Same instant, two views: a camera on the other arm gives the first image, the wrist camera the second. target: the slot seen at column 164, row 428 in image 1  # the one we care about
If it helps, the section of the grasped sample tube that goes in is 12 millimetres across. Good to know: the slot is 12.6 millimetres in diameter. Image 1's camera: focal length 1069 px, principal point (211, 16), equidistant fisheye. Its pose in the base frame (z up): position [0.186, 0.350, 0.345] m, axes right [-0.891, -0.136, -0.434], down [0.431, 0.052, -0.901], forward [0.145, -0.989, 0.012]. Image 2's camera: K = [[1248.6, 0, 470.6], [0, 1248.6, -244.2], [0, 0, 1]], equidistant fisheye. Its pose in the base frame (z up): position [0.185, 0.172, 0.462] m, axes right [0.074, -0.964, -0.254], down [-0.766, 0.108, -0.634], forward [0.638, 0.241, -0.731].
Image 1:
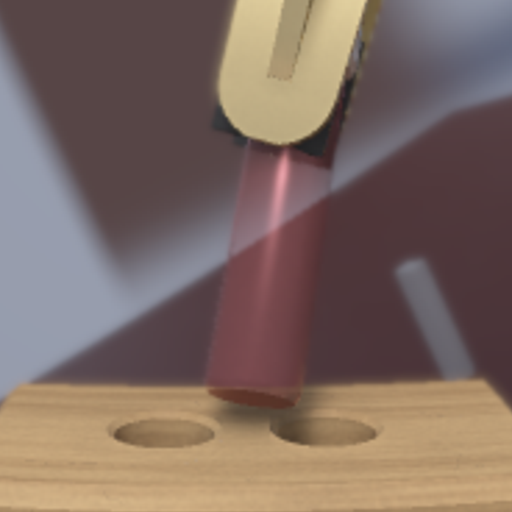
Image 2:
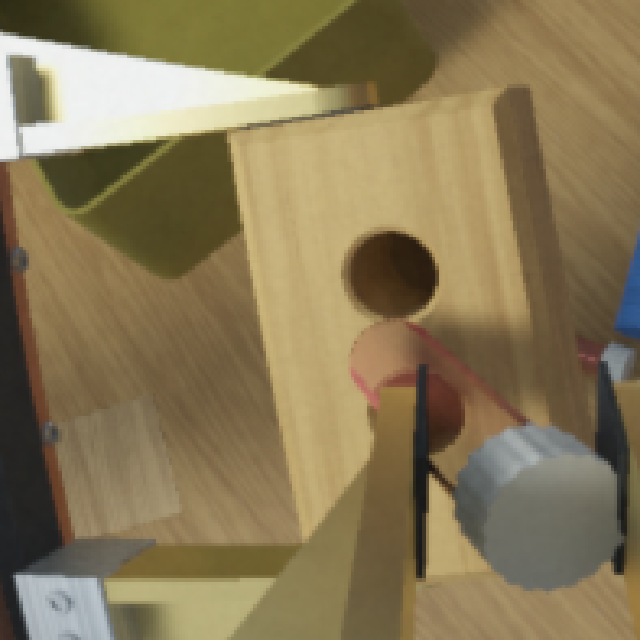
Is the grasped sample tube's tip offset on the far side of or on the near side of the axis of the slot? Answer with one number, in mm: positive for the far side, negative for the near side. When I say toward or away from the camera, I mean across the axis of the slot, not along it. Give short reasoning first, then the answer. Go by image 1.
Image 1: tip at (251, 398), slot at (164, 428)
Image 2: tip at (390, 358), slot at (392, 276)
Let g be the gap along the axis, d the offset away from image 1's camera, and s the offset to the right in image 1
s ≈ 10.7 mm
In image 1 it looks 3.6 mm out along the axis: 0.94 g + 0.34 d - 0.01 s = 3.6
In image 2 it looks 6.3 mm out along the axis: 0.28 g - 0.88 d + 0.38 s = 6.3
Solving: g = 4.4 mm, d = -1.2 mm
So: -1.2
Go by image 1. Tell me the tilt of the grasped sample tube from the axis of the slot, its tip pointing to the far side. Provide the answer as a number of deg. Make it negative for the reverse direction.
-28
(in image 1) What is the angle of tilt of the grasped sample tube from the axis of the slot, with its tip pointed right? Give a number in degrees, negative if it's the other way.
-10
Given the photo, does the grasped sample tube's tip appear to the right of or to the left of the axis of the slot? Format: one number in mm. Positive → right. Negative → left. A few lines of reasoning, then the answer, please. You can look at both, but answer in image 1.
Tip at (251, 398), slot at (164, 428)
Gap along the axis ≈ 4.4 mm
Pushed straight in, it lands at (250, 431)
Its miss has a component of 86.9 px right
Scale that way ≈ 8.09 px/mm
Offset = 86.9 / 8.09 = 10.7 mm
So: 10.7
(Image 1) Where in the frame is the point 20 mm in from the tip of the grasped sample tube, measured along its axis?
(275, 248)
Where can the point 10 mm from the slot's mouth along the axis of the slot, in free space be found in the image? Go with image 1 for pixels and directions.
(163, 352)
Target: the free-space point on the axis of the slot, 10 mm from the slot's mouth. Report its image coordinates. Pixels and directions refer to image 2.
(373, 287)
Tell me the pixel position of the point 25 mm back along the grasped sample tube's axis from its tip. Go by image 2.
(450, 419)
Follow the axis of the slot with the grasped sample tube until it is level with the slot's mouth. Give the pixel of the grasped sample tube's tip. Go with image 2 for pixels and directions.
(398, 351)
